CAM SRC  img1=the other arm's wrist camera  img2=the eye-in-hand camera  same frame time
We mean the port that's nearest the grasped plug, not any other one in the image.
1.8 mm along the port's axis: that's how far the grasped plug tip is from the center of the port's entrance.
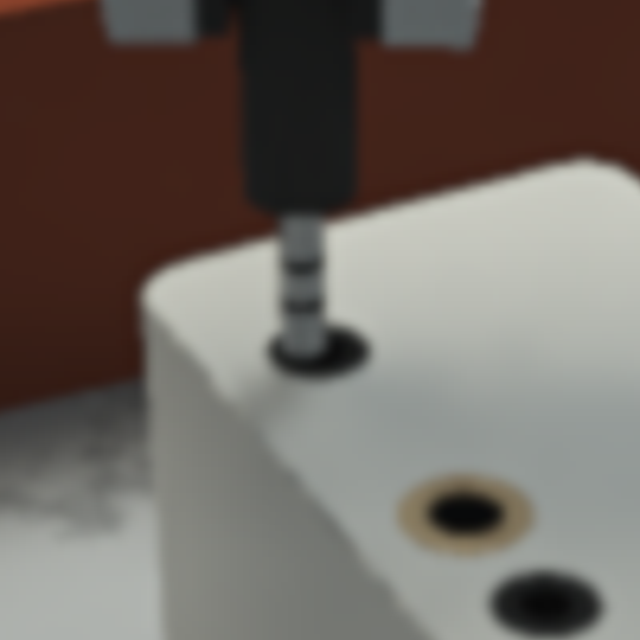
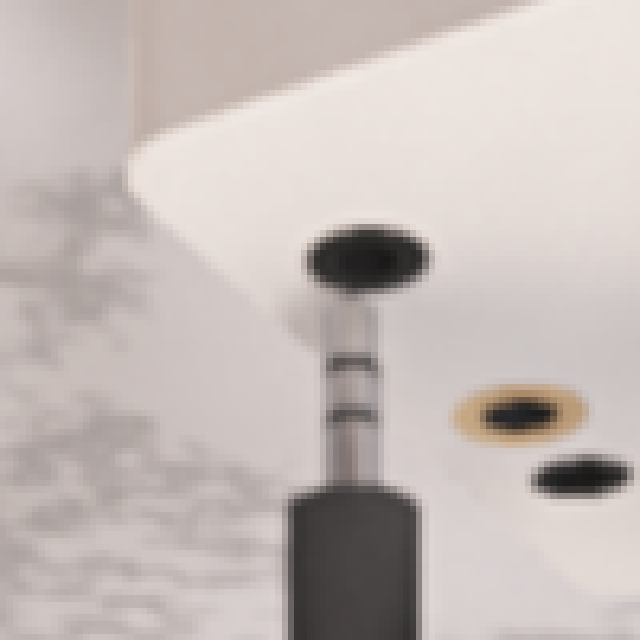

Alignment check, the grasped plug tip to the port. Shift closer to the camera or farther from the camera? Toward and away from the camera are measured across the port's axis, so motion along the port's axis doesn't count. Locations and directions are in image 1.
farther

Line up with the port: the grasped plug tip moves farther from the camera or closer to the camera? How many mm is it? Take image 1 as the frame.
farther, 2.4 mm

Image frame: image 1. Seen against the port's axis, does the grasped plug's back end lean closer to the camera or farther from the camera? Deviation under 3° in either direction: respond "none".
none
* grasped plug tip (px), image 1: (303, 348)
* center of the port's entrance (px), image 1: (319, 351)
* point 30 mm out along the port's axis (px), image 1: (312, 6)
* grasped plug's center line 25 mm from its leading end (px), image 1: (297, 59)
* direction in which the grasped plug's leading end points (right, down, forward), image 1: [0.02, 0.71, 0.71]
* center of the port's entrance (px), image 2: (367, 260)
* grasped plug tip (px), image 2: (350, 307)
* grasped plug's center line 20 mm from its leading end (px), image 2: (353, 603)
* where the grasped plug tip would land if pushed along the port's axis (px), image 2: (350, 281)
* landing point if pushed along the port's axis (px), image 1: (304, 368)
